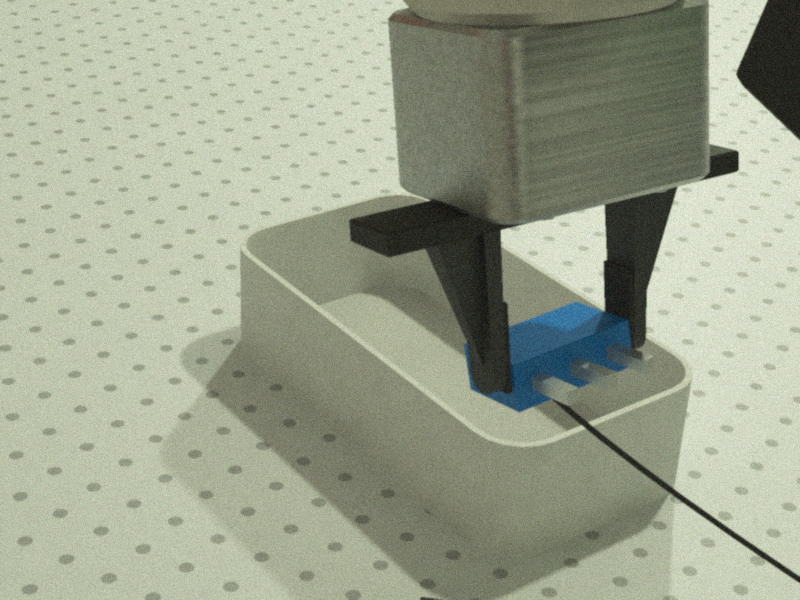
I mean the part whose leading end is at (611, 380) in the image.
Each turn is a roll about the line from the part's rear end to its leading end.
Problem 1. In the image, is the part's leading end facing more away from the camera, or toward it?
toward
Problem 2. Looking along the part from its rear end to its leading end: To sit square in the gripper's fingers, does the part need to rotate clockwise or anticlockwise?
anticlockwise
